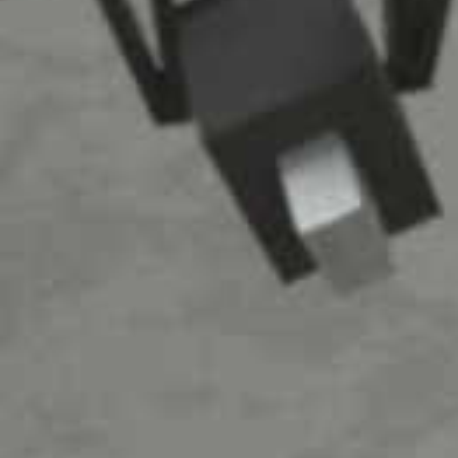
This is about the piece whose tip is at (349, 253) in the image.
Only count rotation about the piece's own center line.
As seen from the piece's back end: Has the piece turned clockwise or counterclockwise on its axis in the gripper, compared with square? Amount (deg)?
19° clockwise
